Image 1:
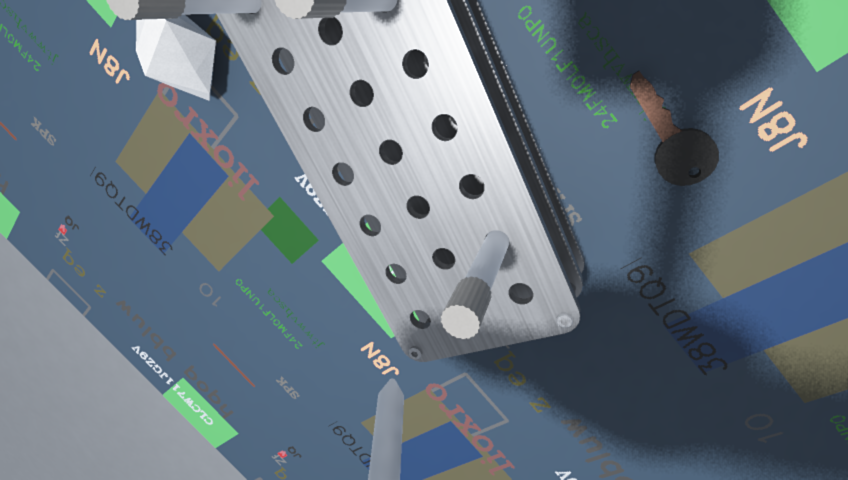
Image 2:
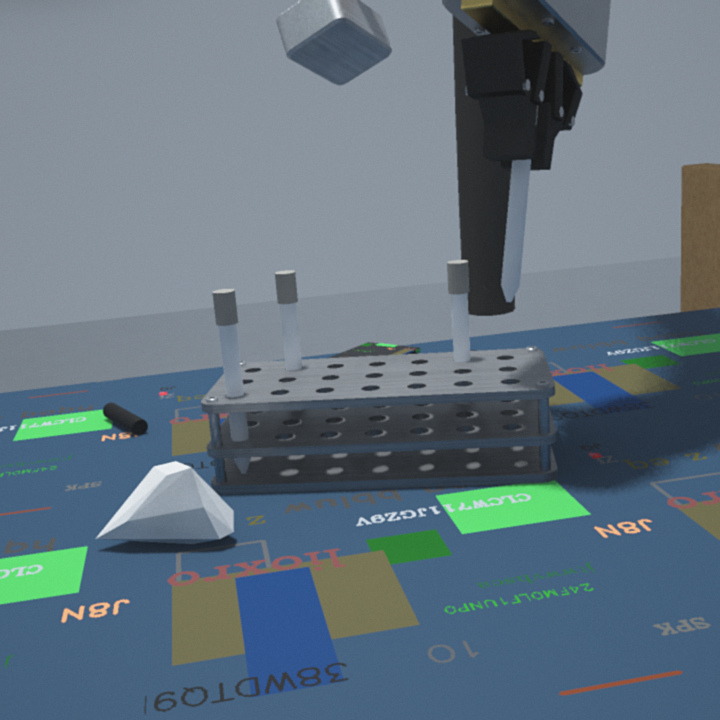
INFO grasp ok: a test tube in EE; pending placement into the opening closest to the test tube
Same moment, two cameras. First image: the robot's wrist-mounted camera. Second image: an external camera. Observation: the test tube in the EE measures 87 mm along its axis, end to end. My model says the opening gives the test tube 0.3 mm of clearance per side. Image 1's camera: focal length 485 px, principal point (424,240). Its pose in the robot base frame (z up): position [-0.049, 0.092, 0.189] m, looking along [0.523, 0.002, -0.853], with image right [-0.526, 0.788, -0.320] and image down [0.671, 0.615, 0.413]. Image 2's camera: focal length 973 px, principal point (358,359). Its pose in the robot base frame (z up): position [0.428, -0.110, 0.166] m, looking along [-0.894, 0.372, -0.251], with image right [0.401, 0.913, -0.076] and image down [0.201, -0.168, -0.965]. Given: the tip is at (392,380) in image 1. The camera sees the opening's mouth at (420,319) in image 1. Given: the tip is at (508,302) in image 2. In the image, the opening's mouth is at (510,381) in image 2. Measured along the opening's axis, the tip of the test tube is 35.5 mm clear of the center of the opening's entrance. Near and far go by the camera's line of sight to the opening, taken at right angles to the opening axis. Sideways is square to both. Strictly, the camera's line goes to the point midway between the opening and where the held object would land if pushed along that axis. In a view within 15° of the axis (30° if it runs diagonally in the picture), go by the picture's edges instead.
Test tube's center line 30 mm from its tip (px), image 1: (385,459)
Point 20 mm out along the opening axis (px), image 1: (401,351)
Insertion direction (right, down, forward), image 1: [0.32, -0.41, 0.85]
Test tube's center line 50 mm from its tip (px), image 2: (519,188)
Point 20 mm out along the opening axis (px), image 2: (508,337)
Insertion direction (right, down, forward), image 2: [0.08, 0.97, 0.25]
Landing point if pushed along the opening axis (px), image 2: (511,379)
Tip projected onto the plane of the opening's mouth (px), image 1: (427,319)
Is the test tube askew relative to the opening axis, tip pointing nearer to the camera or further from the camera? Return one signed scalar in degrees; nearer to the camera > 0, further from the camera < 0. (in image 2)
+17
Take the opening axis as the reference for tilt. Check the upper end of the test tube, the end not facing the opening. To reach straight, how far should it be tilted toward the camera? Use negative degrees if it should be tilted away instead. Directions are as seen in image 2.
17°
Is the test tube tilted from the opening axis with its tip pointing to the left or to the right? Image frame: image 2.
Left
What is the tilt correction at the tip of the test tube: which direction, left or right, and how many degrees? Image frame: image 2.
Right, 7°
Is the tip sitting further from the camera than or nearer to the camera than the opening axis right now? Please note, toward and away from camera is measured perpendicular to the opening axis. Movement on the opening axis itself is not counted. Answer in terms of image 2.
Further
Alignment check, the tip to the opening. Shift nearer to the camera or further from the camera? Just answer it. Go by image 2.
Nearer
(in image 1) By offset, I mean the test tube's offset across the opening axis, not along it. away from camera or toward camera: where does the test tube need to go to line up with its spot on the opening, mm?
away from camera, 1.6 mm
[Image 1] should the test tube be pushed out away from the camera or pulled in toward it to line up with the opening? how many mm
pushed out away from the camera, 1.6 mm
